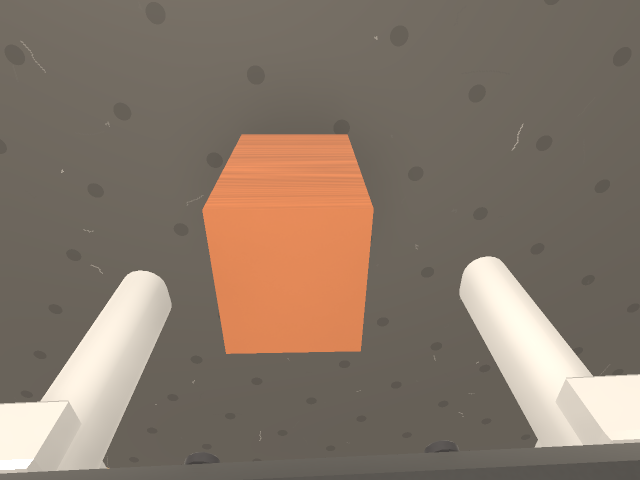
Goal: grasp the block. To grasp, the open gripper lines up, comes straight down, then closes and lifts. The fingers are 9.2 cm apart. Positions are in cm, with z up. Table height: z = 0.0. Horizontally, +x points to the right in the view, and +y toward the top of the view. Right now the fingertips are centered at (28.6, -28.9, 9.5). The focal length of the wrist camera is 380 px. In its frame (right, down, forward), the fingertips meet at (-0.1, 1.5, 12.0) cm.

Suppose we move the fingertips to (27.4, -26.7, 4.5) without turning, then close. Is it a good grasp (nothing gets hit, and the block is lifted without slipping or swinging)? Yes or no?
Yes
